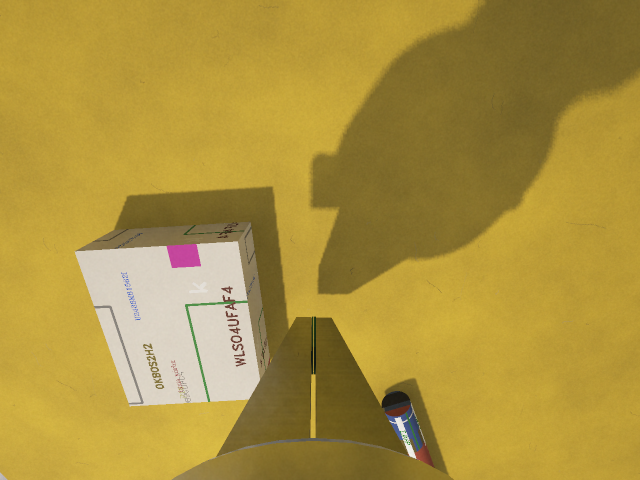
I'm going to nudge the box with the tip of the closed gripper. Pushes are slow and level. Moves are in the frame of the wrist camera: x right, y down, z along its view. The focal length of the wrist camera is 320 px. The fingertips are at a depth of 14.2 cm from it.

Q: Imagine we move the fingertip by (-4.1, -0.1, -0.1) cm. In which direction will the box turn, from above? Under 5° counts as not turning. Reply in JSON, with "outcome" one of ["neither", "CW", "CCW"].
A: {"outcome": "neither"}

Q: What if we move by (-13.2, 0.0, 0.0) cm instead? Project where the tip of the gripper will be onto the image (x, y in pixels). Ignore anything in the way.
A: (17, 329)
